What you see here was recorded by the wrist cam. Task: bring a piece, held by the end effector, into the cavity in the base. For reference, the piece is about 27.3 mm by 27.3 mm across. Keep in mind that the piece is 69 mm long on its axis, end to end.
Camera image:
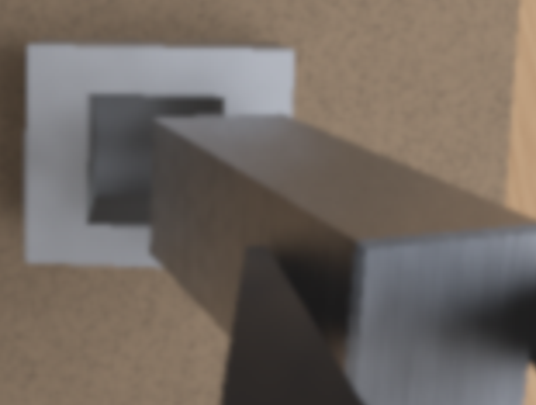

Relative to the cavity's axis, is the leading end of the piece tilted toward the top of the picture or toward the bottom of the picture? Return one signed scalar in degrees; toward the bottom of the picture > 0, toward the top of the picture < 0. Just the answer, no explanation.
-4
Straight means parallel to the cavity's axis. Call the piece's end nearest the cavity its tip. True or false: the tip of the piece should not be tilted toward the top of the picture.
True
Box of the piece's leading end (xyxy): [151, 116, 275, 247]
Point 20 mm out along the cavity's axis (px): (154, 181)
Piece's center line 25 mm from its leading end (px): (275, 222)
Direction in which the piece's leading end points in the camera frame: [-0.27, -0.18, 0.95]
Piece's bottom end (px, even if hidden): (214, 181)
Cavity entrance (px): (154, 161)
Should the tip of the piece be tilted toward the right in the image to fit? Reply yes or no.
yes
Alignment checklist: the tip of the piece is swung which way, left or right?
left
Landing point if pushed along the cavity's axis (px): (208, 164)
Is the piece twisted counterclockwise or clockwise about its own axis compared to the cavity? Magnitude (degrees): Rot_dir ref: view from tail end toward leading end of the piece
0°
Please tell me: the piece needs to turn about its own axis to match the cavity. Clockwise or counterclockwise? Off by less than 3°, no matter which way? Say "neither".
neither
